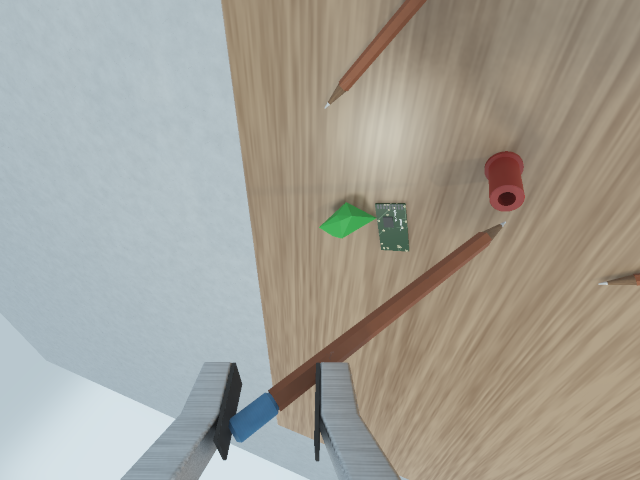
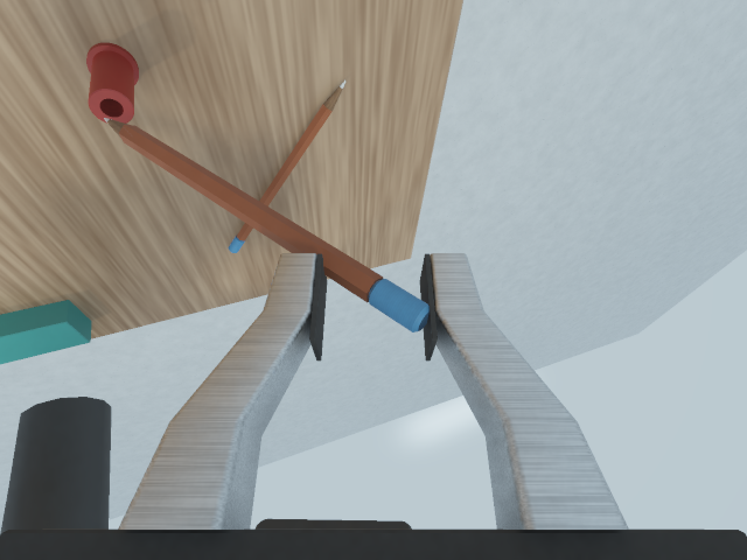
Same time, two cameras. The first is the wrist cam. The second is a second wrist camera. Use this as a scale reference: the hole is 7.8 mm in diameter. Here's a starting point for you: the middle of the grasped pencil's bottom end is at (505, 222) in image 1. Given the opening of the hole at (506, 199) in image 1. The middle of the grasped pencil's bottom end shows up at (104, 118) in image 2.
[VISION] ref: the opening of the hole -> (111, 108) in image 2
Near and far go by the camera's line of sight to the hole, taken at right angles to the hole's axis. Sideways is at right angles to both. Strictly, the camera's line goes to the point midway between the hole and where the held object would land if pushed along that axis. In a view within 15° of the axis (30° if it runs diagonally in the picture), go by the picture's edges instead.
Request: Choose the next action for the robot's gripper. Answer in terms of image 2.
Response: Tilt the grasped pencil's rear end 25° left and 20° away from the camera, pivoting on its leading end. Shift the grasped pencil 2.0 mm right and 3.6 mm away from the camera. Then push it straight in.
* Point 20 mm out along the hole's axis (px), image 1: (509, 222)
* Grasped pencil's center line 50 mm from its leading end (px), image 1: (436, 275)
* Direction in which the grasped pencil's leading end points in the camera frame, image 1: [0.79, -0.45, 0.43]
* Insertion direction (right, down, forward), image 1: [0.35, -0.60, 0.72]
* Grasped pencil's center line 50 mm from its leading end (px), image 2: (185, 169)
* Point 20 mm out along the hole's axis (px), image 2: (110, 138)
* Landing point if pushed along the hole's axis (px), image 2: (106, 98)
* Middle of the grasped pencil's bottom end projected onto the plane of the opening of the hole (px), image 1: (503, 206)
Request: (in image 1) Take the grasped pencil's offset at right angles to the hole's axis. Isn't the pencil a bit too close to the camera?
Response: No
